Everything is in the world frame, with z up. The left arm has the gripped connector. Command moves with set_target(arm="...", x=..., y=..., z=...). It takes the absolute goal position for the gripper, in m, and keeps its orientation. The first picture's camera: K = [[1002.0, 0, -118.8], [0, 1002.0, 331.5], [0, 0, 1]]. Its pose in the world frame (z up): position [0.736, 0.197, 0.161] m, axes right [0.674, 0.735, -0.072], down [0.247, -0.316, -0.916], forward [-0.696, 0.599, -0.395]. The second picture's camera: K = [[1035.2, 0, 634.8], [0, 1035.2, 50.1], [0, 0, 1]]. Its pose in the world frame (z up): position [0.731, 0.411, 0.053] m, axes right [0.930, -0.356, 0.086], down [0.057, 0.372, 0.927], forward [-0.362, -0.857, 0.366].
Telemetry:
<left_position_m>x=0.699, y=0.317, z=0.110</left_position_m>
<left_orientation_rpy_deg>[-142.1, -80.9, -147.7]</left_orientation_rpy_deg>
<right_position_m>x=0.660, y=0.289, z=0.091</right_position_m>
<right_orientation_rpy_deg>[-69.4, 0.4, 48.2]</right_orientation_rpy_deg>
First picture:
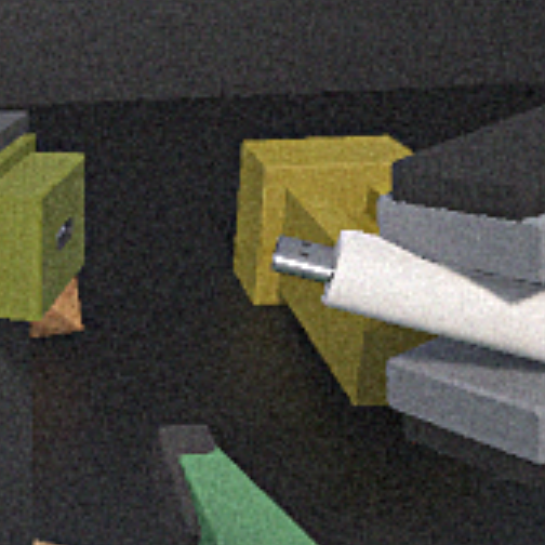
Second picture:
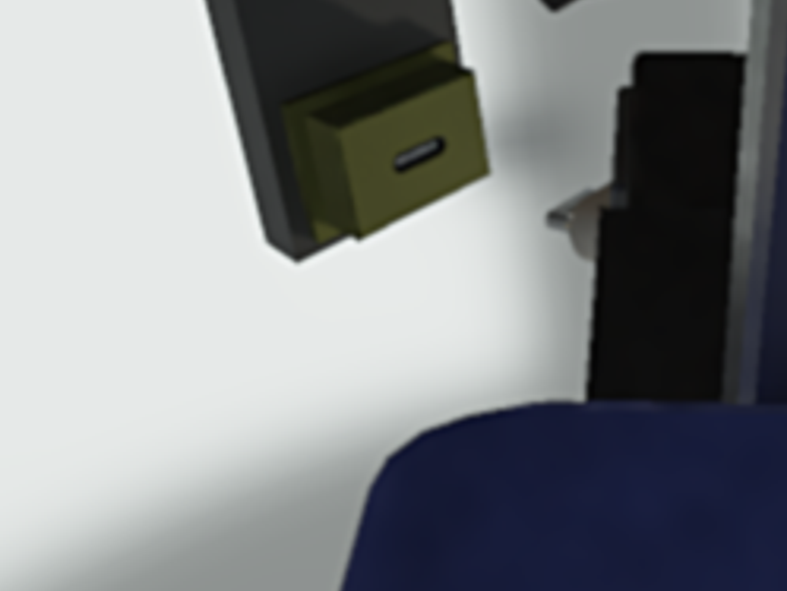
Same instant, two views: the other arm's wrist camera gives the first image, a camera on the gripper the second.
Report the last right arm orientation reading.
[-69.4, 0.4, 48.2]
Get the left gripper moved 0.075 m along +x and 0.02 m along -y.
set_target(arm="left", x=0.774, y=0.297, z=0.110)
